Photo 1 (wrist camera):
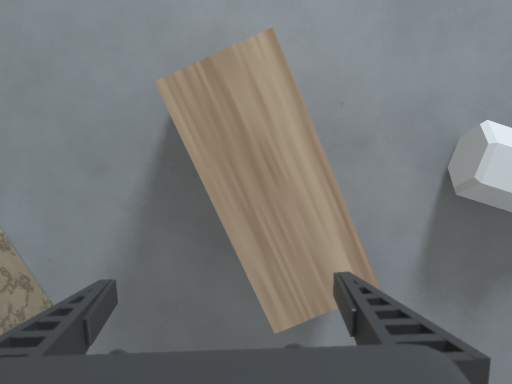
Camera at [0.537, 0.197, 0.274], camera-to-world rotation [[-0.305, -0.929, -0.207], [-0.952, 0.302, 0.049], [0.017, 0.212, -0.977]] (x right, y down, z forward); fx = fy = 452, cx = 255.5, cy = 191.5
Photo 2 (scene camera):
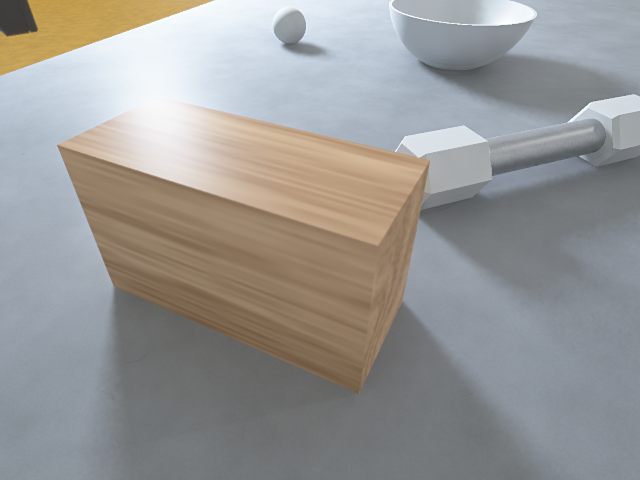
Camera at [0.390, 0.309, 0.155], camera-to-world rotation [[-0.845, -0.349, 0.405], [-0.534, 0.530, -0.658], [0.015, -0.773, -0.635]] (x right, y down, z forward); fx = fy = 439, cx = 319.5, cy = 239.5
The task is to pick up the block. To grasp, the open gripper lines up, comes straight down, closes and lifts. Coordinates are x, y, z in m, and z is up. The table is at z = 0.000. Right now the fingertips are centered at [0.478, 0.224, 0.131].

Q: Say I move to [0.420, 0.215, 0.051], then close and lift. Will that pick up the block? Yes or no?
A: No

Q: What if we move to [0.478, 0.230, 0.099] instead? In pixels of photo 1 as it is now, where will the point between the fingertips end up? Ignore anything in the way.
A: [214, 259]

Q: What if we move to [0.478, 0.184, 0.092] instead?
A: [321, 219]

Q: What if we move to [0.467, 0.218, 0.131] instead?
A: [253, 309]

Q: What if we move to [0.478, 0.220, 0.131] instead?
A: [235, 284]

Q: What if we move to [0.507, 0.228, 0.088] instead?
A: [198, 185]

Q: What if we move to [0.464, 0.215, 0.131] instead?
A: [263, 315]

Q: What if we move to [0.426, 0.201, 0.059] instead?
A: [307, 305]

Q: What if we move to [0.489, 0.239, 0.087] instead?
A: [189, 232]
